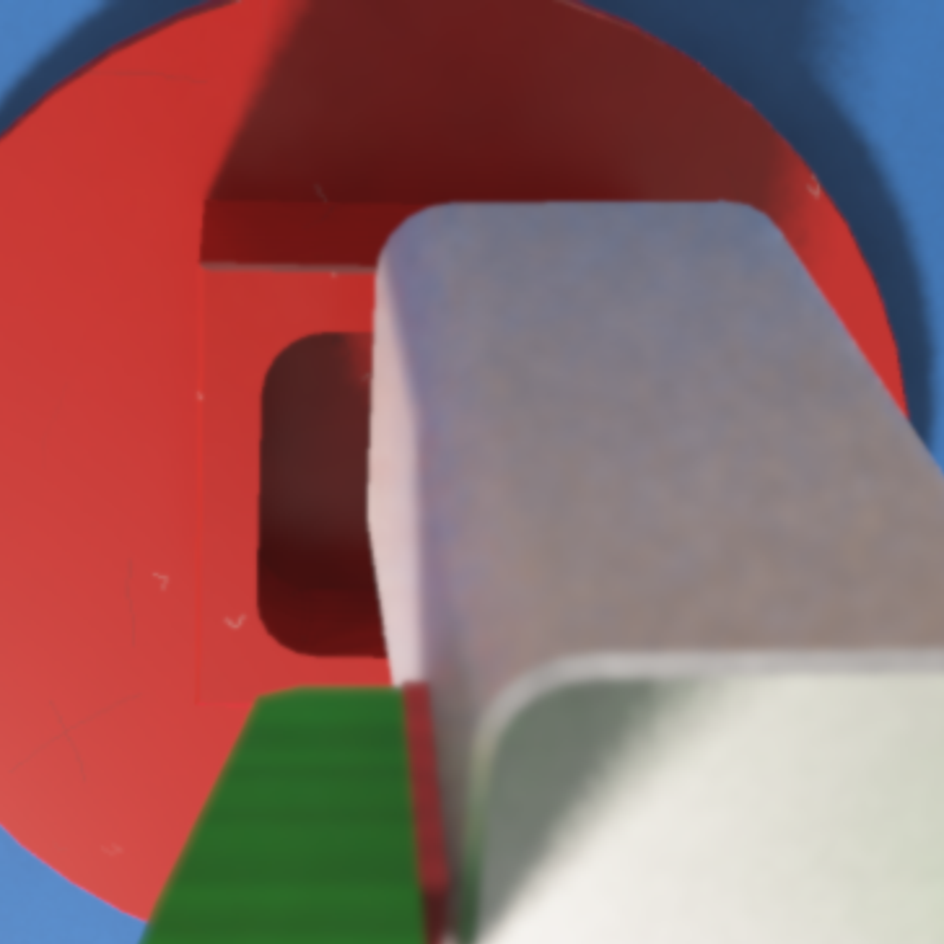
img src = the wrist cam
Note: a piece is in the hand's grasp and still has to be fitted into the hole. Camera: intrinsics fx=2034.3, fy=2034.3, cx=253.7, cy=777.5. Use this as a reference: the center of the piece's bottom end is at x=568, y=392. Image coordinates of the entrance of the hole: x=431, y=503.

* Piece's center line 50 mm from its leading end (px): x=740, y=863
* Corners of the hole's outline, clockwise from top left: x=262, y=330, x=622, y=337, x=586, y=662, x=254, y=655
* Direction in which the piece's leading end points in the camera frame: [-0.03, -0.57, 0.82]
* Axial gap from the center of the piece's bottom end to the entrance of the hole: 18 mm
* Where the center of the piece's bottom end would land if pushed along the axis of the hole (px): x=534, y=311
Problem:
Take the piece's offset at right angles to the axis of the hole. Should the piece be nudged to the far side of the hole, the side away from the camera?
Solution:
Yes
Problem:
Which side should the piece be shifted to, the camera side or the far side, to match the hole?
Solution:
The far side, 12 mm.
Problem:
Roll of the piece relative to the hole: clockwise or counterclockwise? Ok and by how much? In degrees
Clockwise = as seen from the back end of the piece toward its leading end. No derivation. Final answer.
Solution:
Counterclockwise, 1°
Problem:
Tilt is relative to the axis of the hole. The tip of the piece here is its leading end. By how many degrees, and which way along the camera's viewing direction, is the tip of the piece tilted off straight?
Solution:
6° toward the camera
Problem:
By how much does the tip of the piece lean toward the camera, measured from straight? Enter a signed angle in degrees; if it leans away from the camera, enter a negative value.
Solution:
6°
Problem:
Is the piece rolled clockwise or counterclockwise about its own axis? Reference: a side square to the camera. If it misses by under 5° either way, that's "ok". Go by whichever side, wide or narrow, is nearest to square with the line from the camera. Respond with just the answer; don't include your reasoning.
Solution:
Clockwise
